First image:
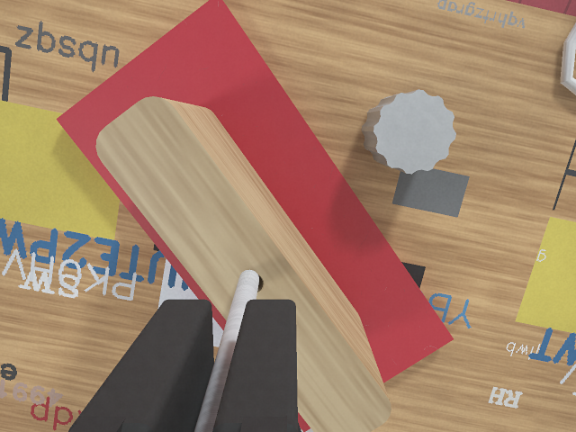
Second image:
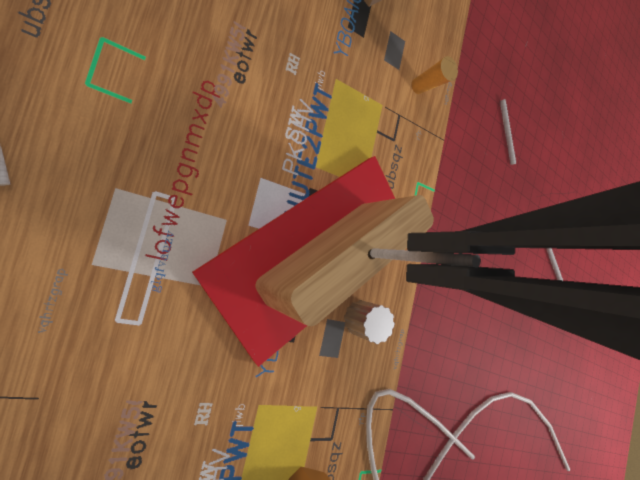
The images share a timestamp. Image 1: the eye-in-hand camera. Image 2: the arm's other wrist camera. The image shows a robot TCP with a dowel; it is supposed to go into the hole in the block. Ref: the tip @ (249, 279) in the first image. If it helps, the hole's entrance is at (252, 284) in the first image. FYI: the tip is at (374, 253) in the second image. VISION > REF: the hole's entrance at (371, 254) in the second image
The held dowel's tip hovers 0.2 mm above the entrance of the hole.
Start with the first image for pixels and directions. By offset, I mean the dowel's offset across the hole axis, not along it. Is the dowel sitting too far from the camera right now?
No
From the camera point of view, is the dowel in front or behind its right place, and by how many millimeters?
In front, 0.9 mm
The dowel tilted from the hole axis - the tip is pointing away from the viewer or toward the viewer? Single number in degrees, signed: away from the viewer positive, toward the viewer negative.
0.3
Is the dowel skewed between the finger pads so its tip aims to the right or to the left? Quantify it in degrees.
1.2 degrees left
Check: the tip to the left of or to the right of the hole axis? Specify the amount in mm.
0.9 mm left
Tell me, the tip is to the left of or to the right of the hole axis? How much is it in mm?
0.9 mm left
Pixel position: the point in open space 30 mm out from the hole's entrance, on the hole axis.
(235, 352)
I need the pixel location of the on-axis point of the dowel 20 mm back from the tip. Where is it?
(240, 318)
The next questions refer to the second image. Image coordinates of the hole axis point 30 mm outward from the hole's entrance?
(418, 256)
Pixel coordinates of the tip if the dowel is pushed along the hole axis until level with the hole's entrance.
(373, 253)
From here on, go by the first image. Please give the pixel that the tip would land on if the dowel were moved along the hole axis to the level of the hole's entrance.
(249, 279)
